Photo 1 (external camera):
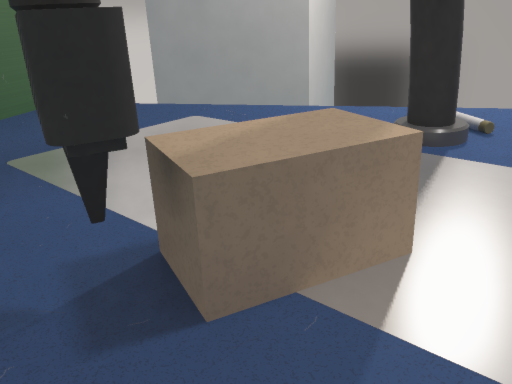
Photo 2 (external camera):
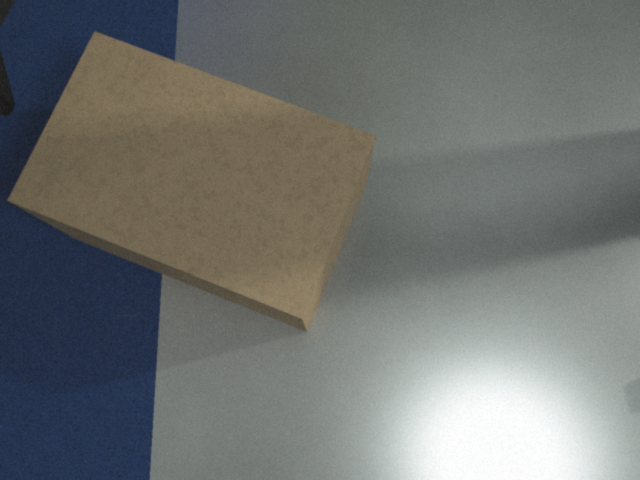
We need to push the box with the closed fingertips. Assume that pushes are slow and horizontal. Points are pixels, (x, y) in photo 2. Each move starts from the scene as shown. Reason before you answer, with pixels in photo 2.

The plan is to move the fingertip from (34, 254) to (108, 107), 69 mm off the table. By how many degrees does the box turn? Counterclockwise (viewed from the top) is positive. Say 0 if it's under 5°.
Center of mass: (208, 192)
Looking along the push, its line passes 59 mm left of the center of mass.
Pushing on the left turns it clockwise.
Answer: -36

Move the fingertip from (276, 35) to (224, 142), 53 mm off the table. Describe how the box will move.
Center of mass: (208, 192)
Looking along the push, its line passes 2 mm right of the center of mass.
That leaves almost no lever to turn it.
Answer: It slides along with almost no turn.

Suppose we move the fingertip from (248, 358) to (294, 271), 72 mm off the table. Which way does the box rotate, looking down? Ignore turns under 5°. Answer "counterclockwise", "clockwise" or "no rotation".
Center of mass: (208, 192)
Looking along the push, its line passes 65 mm right of the center of mass.
Pushing on the right turns it counterclockwise.
Answer: counterclockwise
